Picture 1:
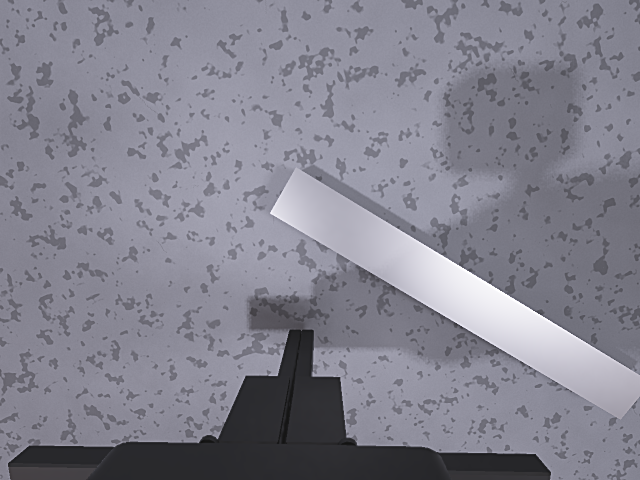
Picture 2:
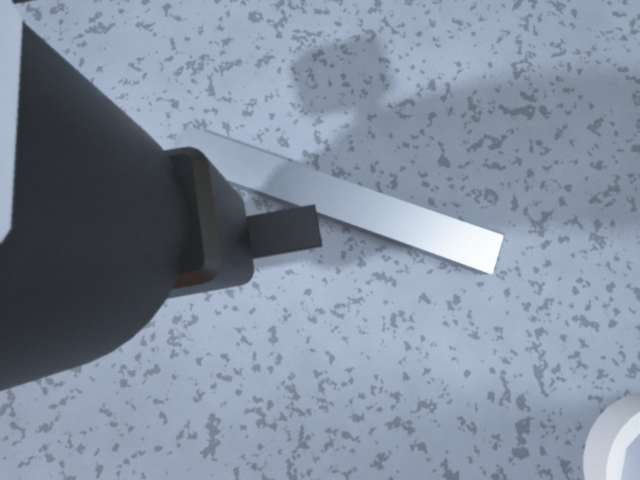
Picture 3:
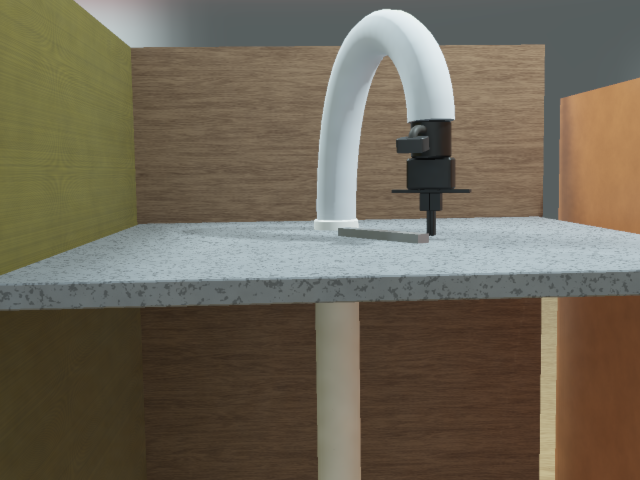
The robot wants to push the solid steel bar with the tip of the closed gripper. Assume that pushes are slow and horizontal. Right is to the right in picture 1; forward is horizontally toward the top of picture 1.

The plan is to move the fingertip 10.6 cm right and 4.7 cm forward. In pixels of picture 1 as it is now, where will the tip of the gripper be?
(509, 255)

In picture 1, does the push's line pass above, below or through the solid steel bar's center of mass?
Above it

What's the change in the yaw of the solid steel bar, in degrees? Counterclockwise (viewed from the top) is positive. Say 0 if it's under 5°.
-24

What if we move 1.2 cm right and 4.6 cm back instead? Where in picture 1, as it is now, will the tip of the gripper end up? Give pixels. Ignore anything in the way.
(323, 420)
